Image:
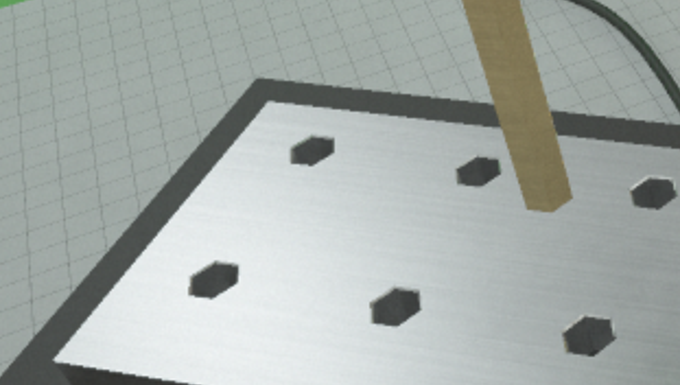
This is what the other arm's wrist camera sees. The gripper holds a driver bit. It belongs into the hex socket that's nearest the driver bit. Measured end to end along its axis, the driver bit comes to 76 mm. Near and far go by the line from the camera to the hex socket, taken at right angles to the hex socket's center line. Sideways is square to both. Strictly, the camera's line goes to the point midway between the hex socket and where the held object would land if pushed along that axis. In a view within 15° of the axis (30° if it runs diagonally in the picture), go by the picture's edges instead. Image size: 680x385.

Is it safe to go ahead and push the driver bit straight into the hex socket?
Yes. It's lined up and straight, so guide it straight in.
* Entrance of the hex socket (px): (588, 334)
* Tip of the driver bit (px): (548, 197)
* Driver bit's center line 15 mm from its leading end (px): (516, 86)
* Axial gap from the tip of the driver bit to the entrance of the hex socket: 22.7 mm
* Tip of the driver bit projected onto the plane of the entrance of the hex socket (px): (588, 334)
